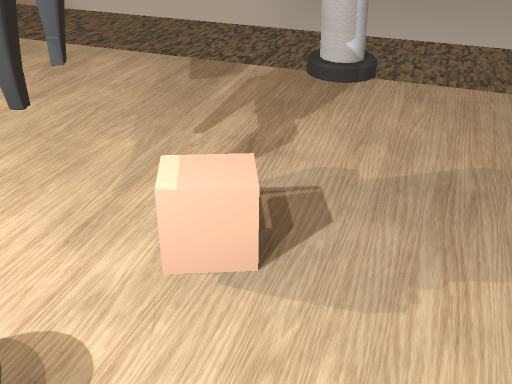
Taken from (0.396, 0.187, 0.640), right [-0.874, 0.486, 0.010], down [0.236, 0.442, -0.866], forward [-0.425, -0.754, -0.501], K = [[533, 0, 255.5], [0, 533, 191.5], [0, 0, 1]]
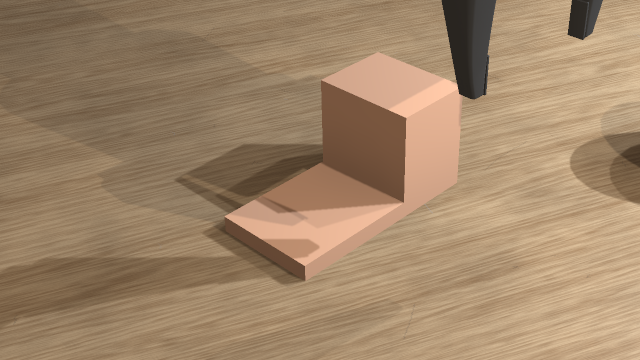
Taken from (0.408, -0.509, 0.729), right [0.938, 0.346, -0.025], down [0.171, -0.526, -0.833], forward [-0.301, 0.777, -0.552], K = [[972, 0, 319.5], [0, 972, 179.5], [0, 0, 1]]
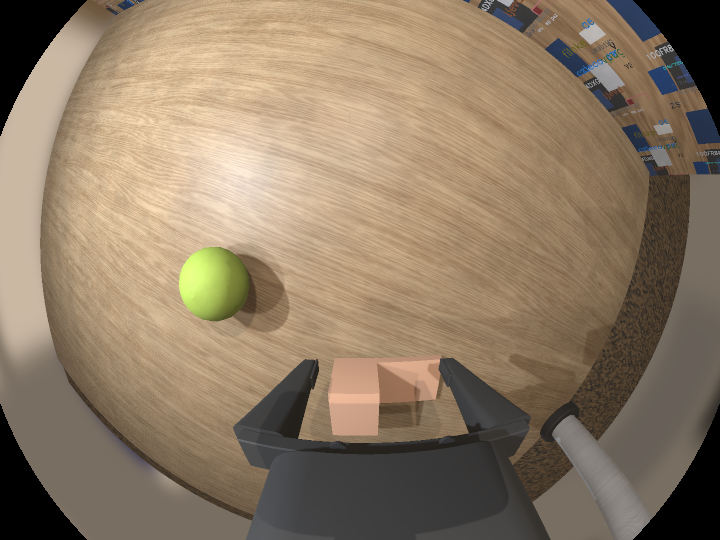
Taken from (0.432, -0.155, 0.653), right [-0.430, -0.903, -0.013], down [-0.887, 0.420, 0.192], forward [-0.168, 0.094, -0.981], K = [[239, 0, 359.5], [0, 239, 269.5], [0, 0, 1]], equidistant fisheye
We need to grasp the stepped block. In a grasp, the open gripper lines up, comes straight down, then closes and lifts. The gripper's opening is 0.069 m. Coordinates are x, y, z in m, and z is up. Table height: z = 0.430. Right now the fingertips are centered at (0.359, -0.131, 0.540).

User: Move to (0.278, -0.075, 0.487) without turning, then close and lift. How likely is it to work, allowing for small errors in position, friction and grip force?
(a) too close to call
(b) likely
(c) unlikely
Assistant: b
